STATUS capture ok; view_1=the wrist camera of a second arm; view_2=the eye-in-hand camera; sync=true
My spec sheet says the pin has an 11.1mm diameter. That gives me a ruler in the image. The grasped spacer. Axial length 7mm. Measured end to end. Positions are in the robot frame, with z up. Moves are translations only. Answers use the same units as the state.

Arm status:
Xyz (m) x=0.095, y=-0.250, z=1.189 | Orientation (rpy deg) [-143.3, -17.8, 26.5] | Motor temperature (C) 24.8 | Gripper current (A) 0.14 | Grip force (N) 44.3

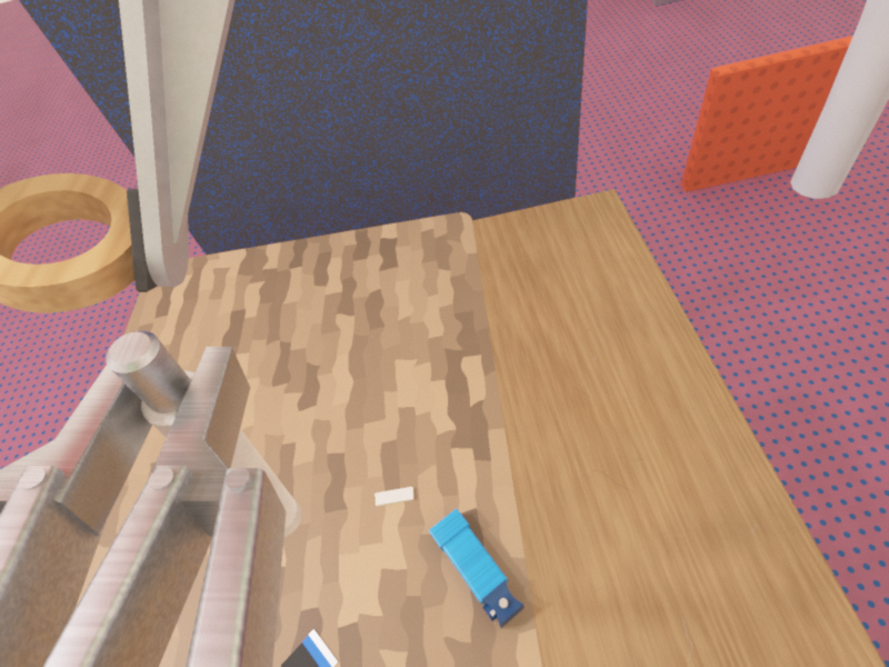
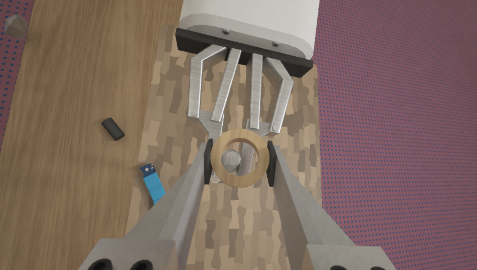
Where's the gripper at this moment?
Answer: x=0.095, y=-0.250, z=1.189
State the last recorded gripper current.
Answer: 0.14 A
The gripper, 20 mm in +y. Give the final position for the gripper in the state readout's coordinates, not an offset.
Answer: x=0.095, y=-0.230, z=1.189
